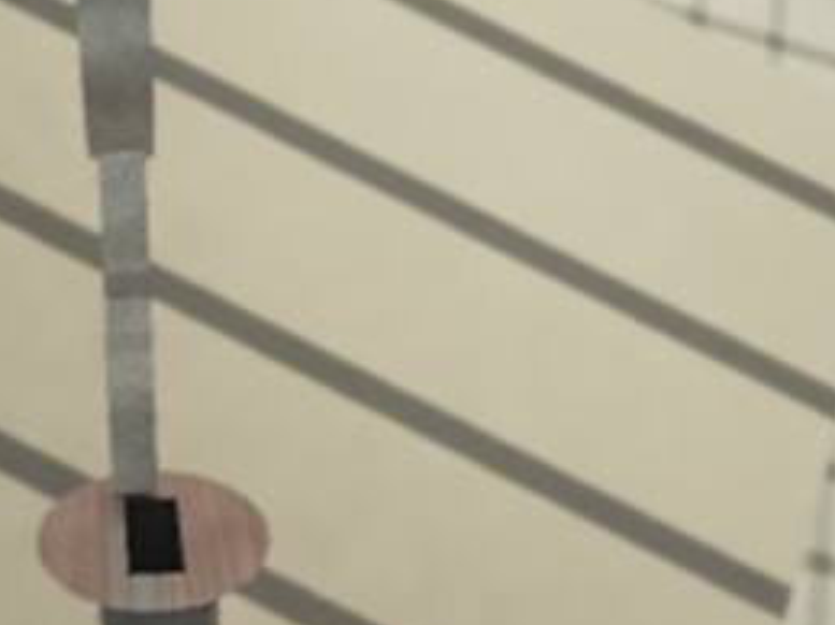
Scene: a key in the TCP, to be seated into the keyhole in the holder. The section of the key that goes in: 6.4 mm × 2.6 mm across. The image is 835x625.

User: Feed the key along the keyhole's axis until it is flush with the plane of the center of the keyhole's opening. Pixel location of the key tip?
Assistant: [135, 494]
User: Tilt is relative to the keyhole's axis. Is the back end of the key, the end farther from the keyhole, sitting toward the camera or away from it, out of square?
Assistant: Away from it
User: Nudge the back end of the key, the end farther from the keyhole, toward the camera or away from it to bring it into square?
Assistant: Toward the camera
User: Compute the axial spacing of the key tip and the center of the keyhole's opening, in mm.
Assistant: 0
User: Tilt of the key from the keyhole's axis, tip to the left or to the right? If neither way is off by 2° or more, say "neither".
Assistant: neither
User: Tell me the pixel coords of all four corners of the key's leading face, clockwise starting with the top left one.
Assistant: [112, 483], [158, 482], [158, 491], [112, 493]
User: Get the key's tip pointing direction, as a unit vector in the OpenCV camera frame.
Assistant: [0.04, 1.00, 0.05]
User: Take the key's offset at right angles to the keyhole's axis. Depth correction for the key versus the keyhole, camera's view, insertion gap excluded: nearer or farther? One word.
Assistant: nearer
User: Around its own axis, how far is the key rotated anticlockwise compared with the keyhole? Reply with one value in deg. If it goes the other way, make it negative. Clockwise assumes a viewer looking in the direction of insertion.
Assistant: -2
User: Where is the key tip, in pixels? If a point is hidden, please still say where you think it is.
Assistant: [135, 487]
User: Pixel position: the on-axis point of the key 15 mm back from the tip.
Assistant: [125, 221]
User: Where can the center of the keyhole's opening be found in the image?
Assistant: [153, 535]
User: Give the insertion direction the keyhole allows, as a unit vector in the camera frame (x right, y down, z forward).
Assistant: [0.02, 0.94, 0.35]
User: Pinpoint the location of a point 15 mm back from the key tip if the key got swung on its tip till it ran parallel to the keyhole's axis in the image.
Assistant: [128, 240]
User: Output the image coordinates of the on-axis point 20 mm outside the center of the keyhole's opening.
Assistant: [145, 182]
